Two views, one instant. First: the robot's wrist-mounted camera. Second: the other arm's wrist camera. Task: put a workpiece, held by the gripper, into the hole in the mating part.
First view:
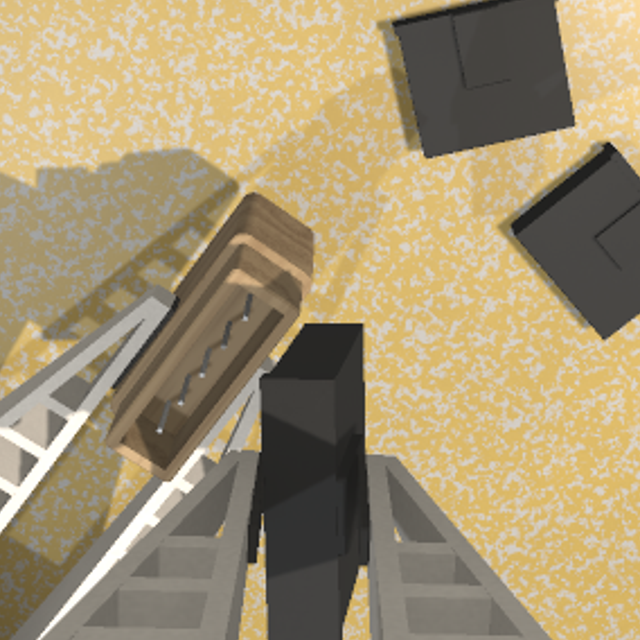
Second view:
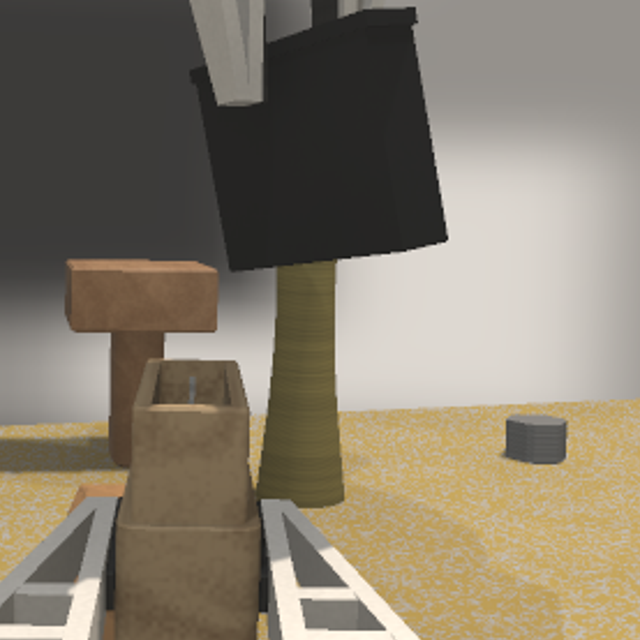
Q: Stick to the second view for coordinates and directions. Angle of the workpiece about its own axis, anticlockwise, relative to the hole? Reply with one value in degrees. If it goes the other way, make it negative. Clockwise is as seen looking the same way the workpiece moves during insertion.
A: +38
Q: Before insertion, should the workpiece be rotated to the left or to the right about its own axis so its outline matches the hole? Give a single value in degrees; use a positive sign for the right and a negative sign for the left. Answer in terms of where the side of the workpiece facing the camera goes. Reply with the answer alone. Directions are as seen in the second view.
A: -38
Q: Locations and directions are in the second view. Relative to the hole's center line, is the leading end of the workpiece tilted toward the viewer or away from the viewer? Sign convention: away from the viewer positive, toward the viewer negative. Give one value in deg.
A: 0
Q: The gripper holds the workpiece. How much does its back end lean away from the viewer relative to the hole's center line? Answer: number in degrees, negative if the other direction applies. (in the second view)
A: 0
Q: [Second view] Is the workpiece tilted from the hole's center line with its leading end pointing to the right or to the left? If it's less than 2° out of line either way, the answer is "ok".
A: Right
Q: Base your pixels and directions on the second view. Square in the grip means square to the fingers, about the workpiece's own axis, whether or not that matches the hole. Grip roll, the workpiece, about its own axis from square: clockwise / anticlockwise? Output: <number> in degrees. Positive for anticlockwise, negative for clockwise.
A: +4
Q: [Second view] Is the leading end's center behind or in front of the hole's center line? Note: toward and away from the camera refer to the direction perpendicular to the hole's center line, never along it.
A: Behind
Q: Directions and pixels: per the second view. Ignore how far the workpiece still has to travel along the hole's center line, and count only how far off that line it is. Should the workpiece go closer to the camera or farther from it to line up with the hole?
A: Closer
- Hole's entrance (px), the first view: [200, 379]
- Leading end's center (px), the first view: [336, 432]
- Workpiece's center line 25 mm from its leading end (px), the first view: [306, 503]
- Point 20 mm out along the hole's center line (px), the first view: [184, 441]
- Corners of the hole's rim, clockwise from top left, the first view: [238, 284], [284, 315], [165, 470], [119, 442]
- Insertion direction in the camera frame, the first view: [-0.04, -0.29, 0.96]
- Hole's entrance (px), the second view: [192, 380]
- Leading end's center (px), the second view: [332, 258]
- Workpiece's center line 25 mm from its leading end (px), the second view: [299, 71]
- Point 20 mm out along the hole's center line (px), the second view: [196, 218]
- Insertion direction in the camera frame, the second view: [-0.03, 1.00, 0.06]
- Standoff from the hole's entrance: 15 mm
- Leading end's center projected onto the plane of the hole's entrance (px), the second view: [328, 369]
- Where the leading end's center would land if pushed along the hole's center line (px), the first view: [336, 387]
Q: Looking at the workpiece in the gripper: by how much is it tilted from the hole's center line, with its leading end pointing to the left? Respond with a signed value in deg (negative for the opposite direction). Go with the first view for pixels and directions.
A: -10
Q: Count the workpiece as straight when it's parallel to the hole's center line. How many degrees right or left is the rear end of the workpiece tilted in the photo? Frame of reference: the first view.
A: 10° left.
